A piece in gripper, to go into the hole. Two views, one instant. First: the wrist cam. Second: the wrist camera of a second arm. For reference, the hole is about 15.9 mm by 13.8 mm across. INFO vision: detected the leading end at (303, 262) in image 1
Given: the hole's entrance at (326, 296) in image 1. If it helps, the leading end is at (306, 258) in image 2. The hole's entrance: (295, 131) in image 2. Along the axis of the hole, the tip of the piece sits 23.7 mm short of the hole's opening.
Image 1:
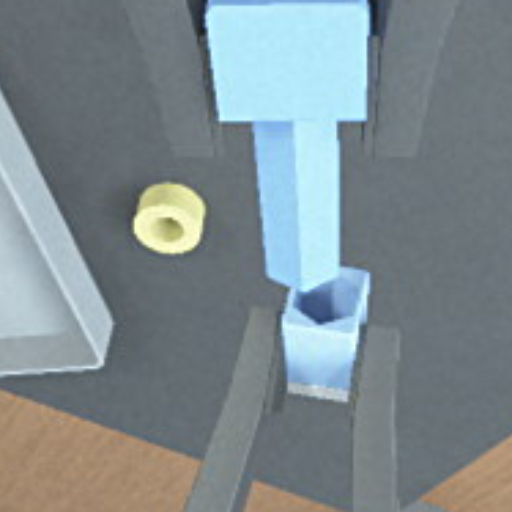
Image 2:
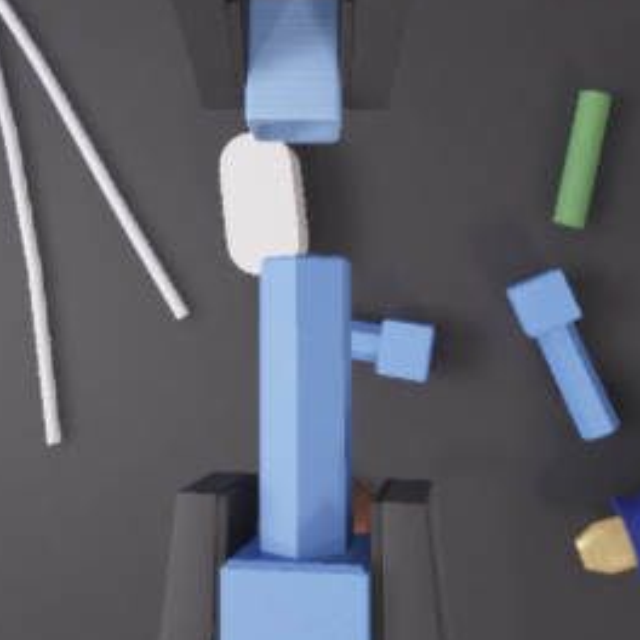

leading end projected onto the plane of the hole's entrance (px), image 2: (306, 116)
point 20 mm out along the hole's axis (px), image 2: (294, 241)
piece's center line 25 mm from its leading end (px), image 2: (307, 414)
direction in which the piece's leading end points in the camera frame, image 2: [-0.01, -0.99, 0.14]
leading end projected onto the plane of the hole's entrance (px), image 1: (305, 334)
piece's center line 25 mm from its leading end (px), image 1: (298, 170)
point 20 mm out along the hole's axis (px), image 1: (325, 235)
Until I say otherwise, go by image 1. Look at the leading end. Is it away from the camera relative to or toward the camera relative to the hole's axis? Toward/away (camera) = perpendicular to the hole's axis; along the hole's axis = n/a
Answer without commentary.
toward
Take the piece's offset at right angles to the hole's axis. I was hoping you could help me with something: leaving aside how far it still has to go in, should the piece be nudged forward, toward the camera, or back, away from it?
back
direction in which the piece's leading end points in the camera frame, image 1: [0.01, 0.64, 0.77]
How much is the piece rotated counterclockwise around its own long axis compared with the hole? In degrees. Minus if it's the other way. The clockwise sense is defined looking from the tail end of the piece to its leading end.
+11
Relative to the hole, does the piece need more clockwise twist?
Yes.
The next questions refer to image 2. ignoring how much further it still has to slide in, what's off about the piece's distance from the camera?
it's too close
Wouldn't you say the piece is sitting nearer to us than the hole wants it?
Yes
